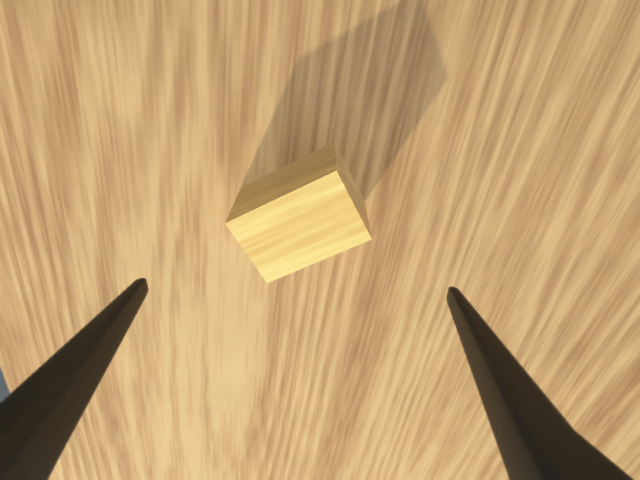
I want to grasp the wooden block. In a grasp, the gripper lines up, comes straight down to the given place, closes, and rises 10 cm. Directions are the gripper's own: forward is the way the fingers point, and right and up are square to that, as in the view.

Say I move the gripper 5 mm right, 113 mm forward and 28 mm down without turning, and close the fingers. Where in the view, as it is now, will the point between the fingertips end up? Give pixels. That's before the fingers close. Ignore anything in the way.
(320, 202)

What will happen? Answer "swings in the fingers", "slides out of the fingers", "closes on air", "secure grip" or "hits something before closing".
hits something before closing

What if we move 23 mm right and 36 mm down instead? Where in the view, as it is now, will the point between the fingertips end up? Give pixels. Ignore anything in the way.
(371, 380)

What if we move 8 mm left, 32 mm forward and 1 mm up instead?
(278, 229)

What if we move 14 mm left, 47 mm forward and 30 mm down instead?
(270, 276)

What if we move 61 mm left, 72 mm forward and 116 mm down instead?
(197, 372)
